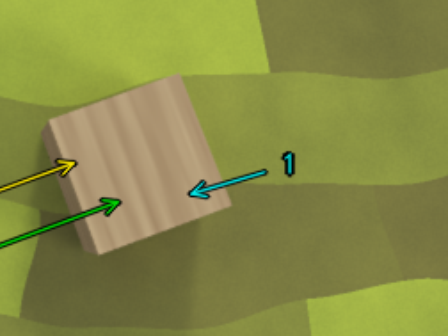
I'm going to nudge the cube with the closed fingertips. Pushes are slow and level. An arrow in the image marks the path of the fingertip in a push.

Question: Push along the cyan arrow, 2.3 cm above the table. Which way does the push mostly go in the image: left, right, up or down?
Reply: left

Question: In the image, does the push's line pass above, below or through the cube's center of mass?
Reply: Below it

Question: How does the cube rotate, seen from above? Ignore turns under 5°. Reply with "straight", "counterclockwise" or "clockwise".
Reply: clockwise
